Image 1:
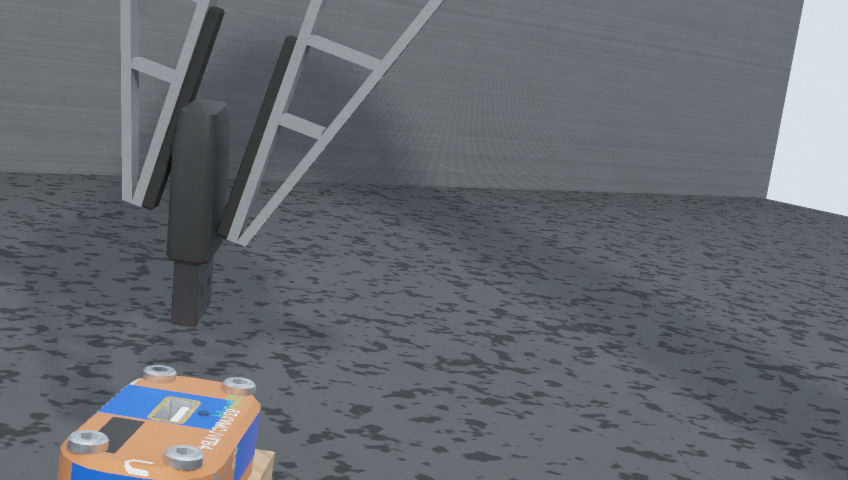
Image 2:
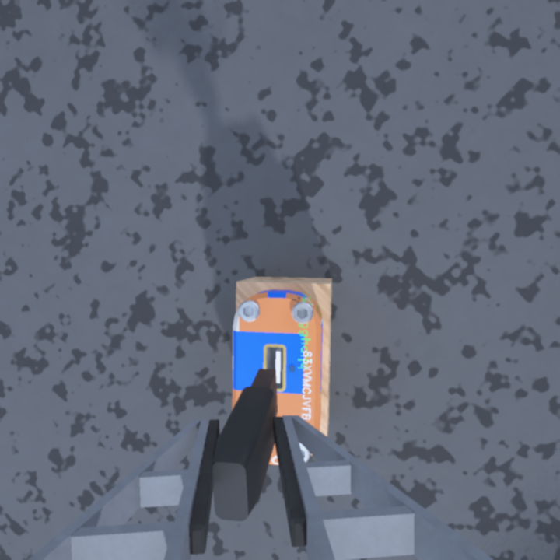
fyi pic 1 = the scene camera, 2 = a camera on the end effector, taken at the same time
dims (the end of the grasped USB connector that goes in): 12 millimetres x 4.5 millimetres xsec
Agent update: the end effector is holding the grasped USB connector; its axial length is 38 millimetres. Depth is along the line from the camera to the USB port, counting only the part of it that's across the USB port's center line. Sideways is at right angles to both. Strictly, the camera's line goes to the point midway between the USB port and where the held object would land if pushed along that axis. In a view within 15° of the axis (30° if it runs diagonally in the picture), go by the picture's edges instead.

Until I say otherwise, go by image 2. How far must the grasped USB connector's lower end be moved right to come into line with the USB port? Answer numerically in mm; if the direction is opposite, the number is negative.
-1
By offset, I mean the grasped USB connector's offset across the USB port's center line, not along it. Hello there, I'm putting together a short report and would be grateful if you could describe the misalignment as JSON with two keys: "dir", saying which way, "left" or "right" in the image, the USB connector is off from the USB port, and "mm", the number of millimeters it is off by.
{"dir": "right", "mm": 1}
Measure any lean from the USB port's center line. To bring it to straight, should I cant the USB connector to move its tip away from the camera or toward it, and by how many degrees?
Tip away from the camera, 8°
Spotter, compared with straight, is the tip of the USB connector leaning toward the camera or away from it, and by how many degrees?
Toward the camera, 8°
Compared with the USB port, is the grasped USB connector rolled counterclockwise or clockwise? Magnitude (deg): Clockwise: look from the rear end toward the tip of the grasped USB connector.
counterclockwise, 2°
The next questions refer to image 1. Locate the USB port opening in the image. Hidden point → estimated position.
(174, 409)
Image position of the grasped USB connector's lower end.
(190, 314)
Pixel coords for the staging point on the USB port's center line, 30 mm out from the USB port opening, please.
(193, 248)
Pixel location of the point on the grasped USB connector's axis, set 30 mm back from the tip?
(201, 151)
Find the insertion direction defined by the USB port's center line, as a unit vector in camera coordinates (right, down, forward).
[-0.14, 0.98, 0.16]
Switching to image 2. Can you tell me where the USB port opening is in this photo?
(274, 367)
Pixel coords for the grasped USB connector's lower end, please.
(268, 390)
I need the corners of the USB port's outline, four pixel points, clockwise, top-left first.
(266, 346), (283, 347), (282, 389), (266, 388)
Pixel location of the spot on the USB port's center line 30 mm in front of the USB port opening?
(255, 401)
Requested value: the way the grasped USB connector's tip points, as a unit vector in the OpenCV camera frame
[0.15, -0.21, 0.97]
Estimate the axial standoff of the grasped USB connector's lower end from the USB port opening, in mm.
18 mm
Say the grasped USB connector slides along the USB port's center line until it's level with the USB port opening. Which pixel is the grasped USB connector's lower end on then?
(278, 371)
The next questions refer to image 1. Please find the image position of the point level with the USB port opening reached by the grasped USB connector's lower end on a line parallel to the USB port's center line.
(179, 412)
